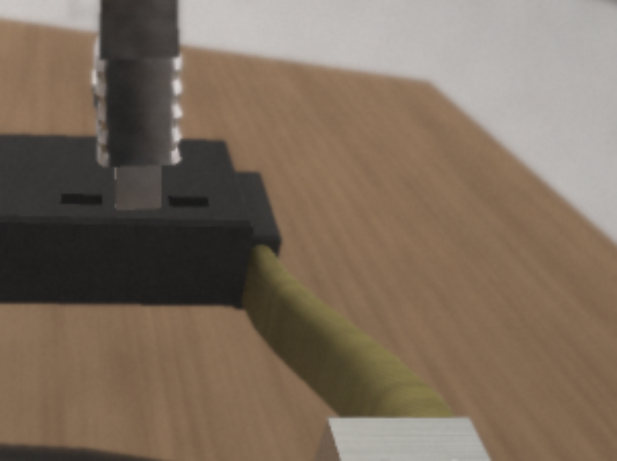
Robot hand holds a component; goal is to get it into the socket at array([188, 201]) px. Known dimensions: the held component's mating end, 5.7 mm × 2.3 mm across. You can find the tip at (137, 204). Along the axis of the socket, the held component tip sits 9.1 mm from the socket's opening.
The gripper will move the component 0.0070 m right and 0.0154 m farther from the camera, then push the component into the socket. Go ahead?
Not yet. Tilt the component's back end 3.5° right, pivoting on its tip. Then make that move, and guide it straight in.
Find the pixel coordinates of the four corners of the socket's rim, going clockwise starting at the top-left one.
(167, 196), (207, 197), (209, 207), (169, 206)
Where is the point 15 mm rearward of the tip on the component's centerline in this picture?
(137, 99)
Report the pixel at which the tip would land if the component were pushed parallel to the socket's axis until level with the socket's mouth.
(134, 261)
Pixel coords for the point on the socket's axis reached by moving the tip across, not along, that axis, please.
(194, 150)
